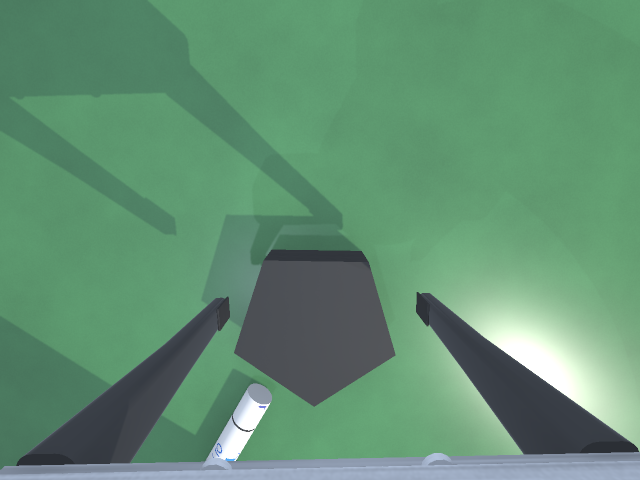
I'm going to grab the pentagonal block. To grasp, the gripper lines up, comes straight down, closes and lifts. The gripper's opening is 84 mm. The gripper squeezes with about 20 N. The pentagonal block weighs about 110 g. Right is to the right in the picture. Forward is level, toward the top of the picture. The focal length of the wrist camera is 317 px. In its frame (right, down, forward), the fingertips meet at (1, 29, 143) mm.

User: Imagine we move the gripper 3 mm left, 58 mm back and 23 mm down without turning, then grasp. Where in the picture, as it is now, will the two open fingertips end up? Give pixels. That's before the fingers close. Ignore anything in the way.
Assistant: (241, 390) and (393, 387)

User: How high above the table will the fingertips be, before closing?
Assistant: 19 mm

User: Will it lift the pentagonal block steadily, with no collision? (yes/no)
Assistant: no
